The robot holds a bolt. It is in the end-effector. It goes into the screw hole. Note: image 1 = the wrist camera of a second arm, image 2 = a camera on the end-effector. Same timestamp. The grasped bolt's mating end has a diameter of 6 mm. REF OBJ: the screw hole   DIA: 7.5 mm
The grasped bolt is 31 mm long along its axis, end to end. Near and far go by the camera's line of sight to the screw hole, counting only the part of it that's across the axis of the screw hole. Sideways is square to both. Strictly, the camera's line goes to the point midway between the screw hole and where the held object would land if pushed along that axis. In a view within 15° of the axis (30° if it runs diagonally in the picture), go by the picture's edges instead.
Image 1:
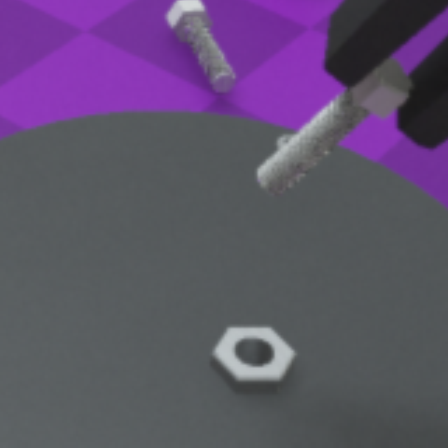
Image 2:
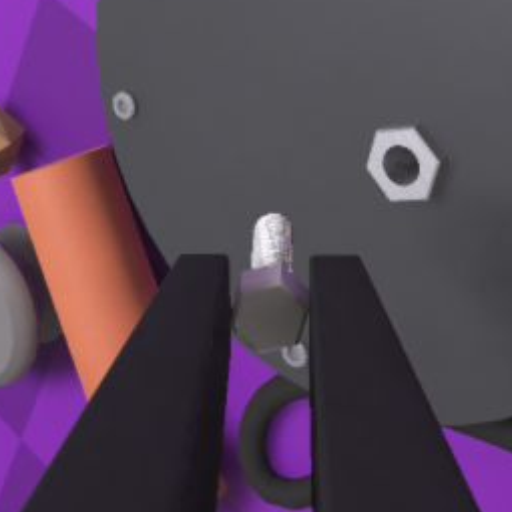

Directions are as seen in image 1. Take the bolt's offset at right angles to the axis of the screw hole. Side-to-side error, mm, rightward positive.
-1.3 mm
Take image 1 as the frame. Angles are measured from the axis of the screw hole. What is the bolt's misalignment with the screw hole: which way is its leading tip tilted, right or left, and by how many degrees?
Left, 34.1 degrees
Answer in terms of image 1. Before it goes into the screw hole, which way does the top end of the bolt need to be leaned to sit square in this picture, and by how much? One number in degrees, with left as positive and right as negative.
34.1°
